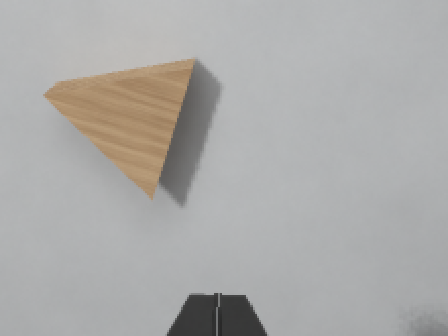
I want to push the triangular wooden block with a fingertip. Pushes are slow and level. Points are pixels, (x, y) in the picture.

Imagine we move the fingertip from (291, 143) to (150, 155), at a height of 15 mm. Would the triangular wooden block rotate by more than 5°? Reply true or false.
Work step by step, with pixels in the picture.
In the picture, it goes mostly left.
The center of mass is at (133, 114).
The push's line passes below the center of mass.
Pushing left, below the center of mass, turns it clockwise.
Answer: true
